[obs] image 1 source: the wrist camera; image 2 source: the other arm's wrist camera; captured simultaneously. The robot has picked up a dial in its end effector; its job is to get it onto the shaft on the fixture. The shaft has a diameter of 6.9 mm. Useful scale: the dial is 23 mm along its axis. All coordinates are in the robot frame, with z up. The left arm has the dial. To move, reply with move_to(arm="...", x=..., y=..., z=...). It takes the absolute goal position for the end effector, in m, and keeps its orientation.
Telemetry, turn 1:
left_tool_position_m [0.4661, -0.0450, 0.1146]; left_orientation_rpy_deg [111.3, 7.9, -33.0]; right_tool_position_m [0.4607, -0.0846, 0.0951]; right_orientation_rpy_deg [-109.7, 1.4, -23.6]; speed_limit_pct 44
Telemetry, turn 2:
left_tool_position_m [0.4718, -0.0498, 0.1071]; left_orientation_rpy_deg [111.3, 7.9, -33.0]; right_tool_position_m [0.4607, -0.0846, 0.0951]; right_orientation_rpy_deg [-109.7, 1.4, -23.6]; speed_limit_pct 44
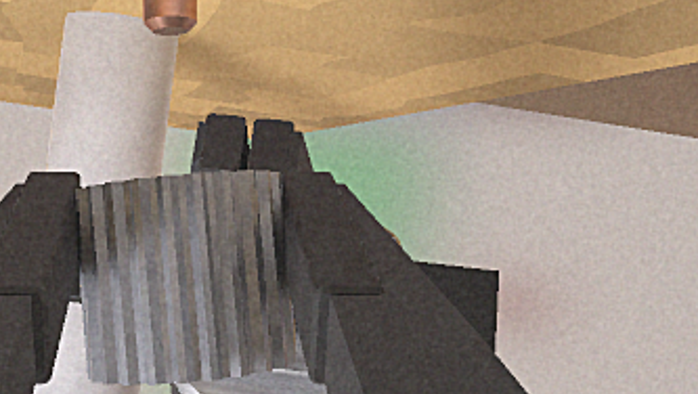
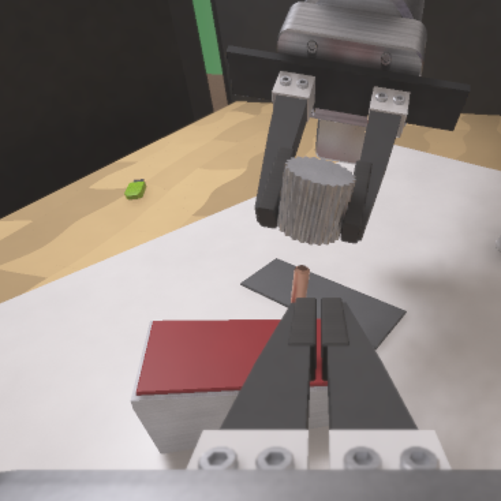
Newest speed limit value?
44%
